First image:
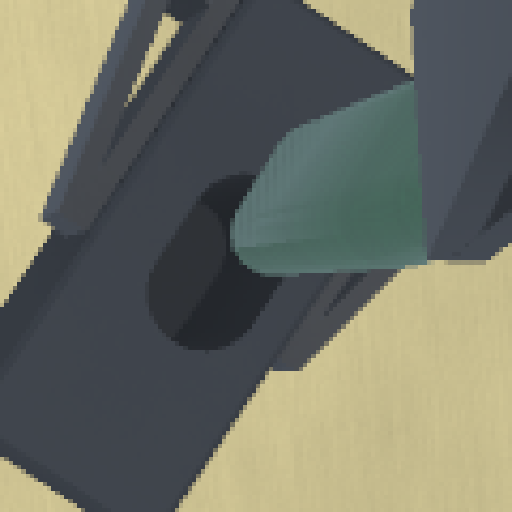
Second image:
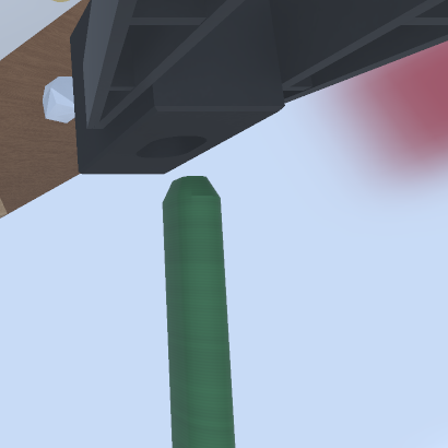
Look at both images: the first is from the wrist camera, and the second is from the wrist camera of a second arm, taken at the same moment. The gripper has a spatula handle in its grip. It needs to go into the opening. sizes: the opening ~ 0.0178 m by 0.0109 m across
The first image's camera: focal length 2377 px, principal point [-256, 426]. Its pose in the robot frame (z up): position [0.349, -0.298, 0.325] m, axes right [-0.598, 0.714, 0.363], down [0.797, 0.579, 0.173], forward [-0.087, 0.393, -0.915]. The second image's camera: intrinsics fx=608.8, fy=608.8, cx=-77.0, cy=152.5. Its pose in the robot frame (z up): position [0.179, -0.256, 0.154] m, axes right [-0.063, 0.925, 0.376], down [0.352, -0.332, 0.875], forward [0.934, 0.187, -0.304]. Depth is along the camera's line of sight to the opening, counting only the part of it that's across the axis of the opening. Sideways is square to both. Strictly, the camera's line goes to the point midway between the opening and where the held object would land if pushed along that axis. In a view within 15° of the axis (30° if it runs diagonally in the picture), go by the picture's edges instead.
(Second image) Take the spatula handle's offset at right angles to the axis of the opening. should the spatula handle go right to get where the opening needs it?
no
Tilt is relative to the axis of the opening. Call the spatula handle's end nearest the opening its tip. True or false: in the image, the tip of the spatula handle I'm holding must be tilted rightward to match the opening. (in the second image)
False
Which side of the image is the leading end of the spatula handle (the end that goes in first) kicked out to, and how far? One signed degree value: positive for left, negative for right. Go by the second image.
-3°
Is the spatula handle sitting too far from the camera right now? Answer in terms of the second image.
No
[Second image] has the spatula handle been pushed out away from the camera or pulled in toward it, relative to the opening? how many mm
pulled in toward the camera, 5.9 mm
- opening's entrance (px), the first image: [225, 262]
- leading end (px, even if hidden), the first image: [286, 201]
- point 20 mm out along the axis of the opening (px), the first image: [273, 254]
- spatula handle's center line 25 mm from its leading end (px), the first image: [341, 188]
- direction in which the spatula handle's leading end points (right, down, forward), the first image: [0.05, -0.05, 1.00]
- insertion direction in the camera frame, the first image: [-0.01, -0.04, 1.00]
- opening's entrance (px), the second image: [169, 147]
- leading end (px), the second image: [189, 179]
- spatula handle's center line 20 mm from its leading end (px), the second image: [194, 287]
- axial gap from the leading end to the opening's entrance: 7.9 mm
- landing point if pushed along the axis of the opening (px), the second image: [184, 139]
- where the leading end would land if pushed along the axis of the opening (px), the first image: [266, 206]
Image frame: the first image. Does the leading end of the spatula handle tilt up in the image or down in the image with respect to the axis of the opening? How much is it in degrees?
1° up
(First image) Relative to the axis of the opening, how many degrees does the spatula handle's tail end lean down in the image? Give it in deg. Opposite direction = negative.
1
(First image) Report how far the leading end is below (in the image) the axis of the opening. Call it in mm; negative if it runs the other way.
-5.3
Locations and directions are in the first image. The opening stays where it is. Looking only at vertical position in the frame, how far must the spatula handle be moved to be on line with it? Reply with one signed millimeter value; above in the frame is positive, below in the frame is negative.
-5.3 mm
